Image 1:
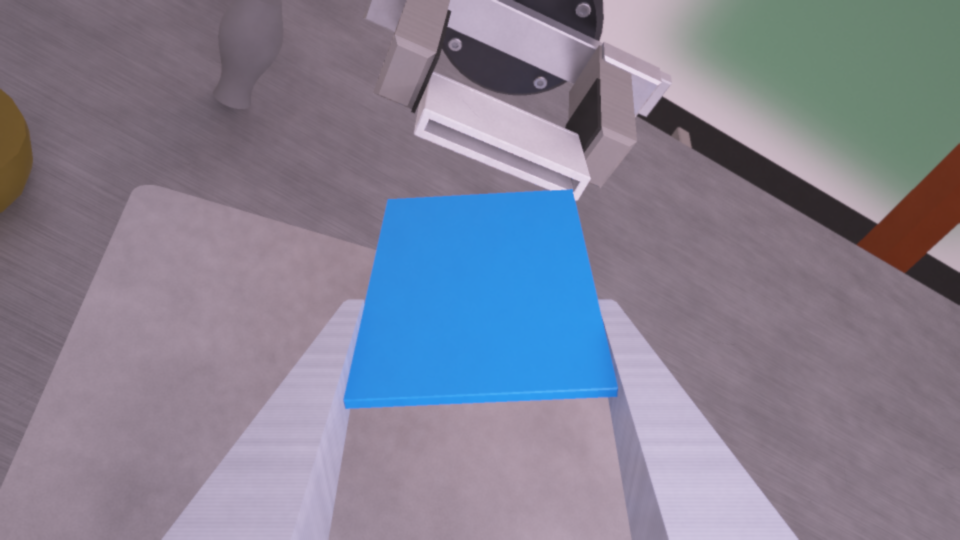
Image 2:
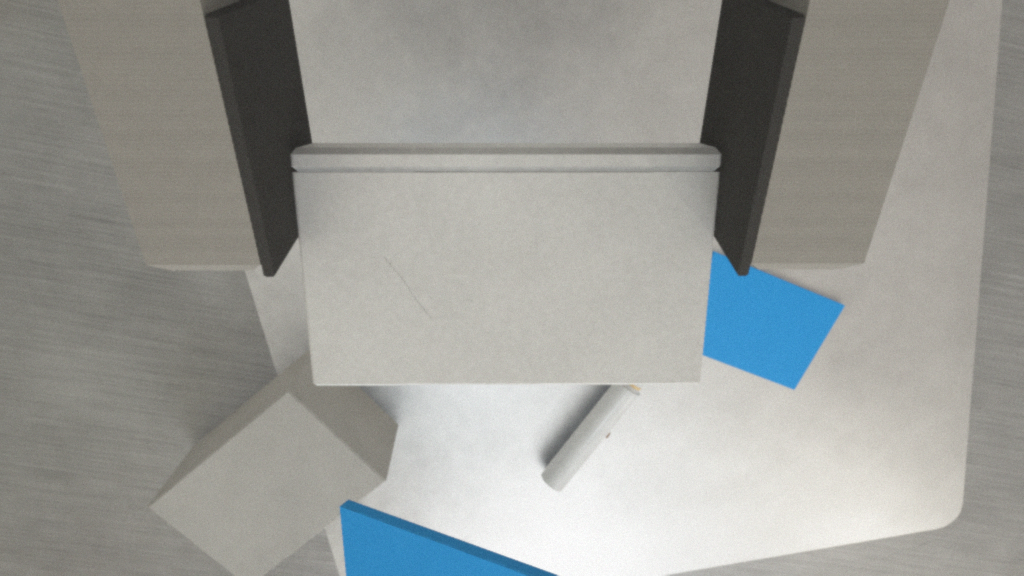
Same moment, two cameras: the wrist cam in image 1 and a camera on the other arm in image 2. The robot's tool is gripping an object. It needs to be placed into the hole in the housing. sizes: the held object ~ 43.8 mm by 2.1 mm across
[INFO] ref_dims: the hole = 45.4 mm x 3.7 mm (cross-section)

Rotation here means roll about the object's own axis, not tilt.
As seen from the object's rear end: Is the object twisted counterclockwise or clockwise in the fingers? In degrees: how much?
counterclockwise, 4 deg

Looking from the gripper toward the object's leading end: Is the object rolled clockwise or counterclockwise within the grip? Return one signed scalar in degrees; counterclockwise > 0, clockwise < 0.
4

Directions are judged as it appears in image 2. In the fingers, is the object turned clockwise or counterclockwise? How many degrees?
clockwise, 4 deg

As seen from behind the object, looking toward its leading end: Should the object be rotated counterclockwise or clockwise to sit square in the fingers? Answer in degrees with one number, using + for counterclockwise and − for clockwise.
-4

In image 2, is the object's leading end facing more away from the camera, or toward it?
toward
